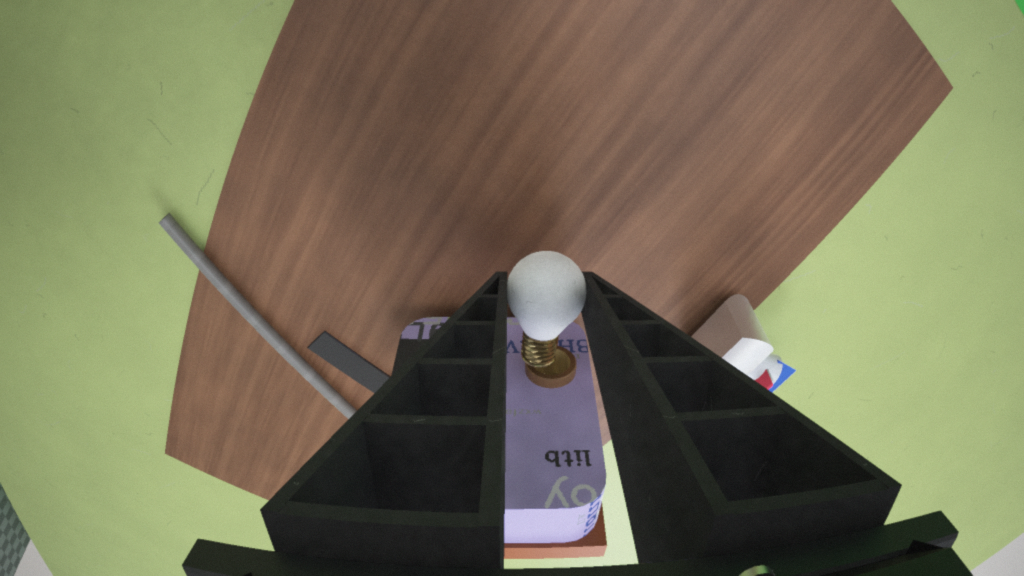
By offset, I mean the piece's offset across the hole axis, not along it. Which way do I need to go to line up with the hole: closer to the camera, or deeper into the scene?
Deeper into the scene.
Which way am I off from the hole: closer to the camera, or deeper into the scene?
Closer to the camera.
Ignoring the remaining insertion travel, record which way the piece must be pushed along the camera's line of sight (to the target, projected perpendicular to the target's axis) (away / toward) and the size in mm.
Away, 2.5 mm
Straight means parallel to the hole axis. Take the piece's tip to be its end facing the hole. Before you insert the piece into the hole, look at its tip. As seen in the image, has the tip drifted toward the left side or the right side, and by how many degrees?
The left side, 3.6 degrees
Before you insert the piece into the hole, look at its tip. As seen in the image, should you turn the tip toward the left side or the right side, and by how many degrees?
The right side, 3.6 degrees
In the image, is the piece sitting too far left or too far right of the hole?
Left
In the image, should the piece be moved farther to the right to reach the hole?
Yes
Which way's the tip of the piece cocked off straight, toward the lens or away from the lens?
Toward
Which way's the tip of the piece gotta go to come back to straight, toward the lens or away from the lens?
Away
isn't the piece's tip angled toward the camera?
yes
